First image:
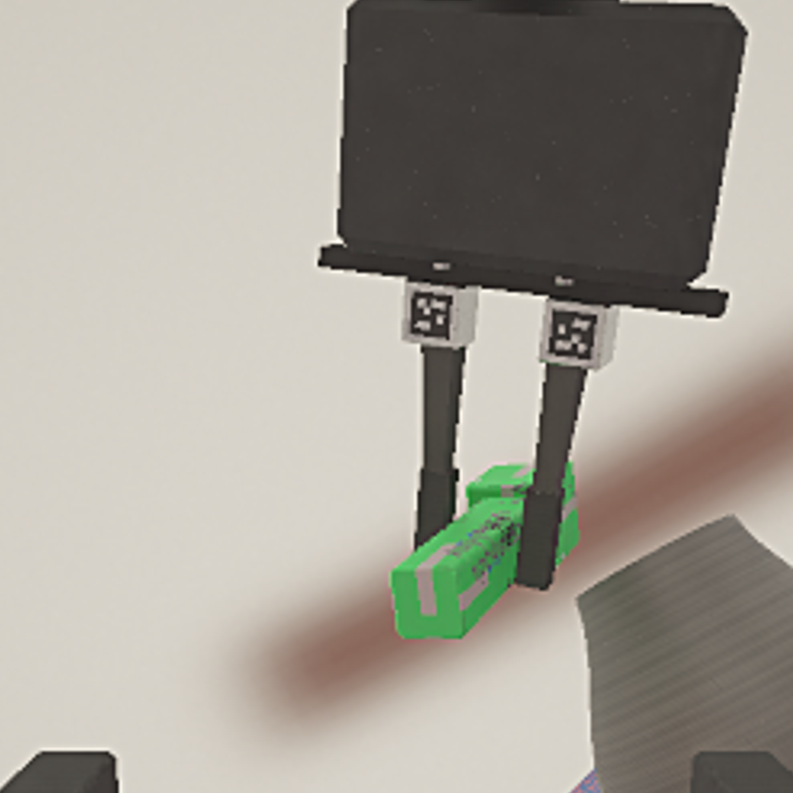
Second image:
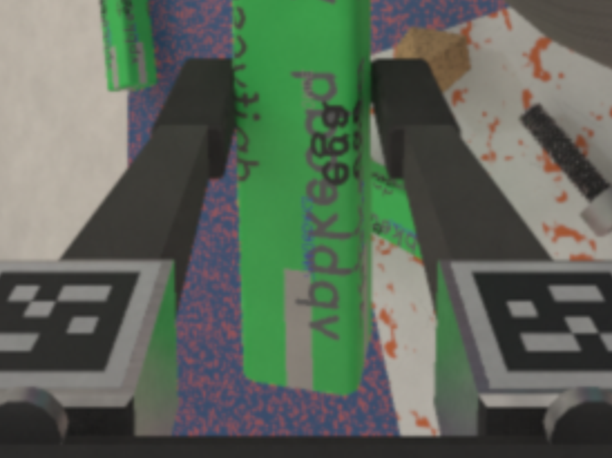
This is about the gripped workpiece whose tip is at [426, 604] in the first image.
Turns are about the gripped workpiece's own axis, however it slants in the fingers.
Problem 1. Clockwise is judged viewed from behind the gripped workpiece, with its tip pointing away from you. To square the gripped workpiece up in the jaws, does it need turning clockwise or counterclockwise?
Counterclockwise
